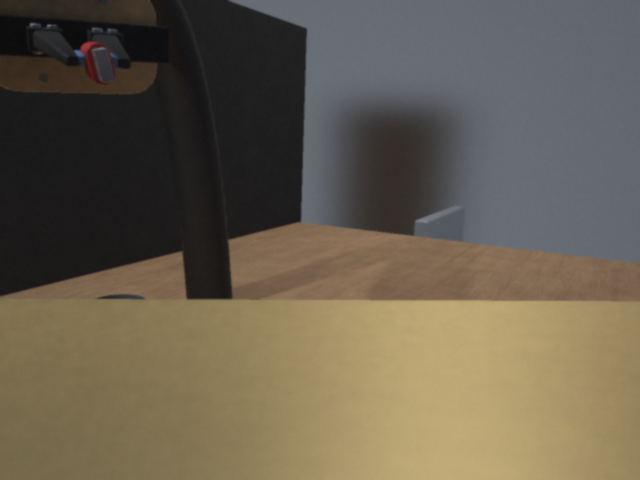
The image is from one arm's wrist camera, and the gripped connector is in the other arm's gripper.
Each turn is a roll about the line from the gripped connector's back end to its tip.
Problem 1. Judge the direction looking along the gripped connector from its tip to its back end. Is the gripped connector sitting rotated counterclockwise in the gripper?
Yes

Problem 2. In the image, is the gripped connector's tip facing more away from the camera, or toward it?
Toward

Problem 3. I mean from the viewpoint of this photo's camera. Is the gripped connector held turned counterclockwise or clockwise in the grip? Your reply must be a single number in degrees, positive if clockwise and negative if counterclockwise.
-12

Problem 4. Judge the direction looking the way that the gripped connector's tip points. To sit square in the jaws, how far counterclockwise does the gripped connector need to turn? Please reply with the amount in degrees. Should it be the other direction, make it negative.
12

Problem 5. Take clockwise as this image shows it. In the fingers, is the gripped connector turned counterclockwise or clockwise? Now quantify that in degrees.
12 degrees counterclockwise
